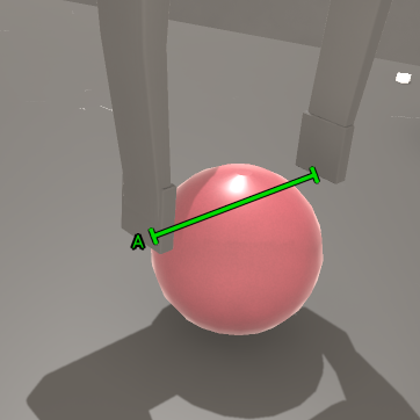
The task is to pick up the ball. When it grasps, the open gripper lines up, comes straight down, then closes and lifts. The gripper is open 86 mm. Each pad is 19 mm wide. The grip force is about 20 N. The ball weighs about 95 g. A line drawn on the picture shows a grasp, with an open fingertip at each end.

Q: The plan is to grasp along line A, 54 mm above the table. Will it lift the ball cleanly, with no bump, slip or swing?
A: No.
